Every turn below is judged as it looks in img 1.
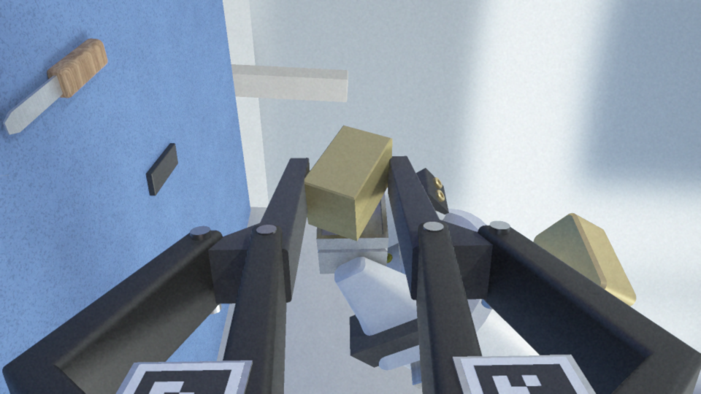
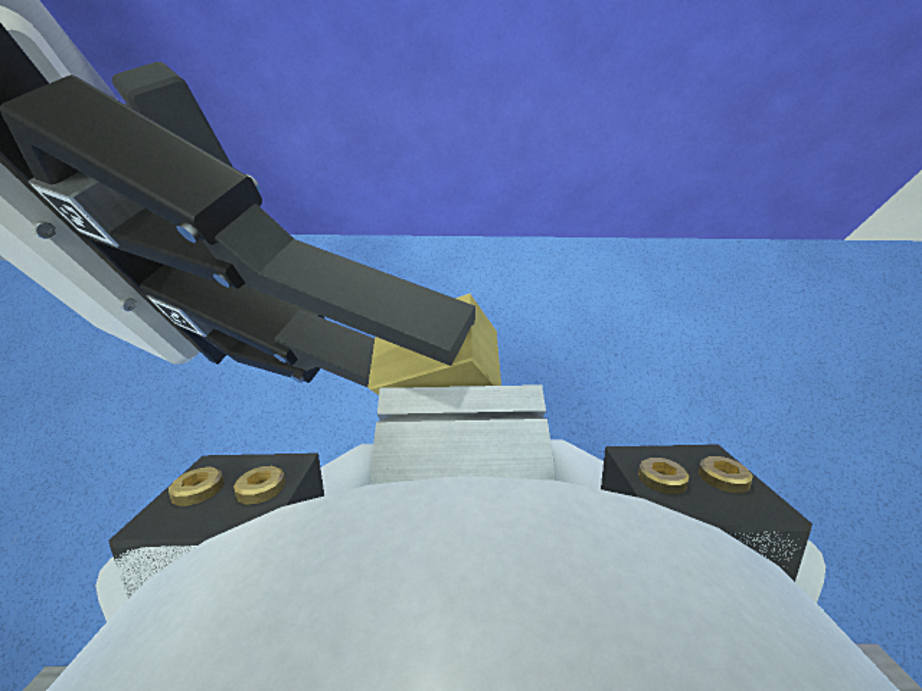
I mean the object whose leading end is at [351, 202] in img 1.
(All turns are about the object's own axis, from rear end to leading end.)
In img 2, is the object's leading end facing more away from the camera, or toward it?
Toward
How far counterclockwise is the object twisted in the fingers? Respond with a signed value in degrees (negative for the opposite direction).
-26.1
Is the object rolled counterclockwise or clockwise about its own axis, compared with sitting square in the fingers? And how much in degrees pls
Clockwise, 26.1°
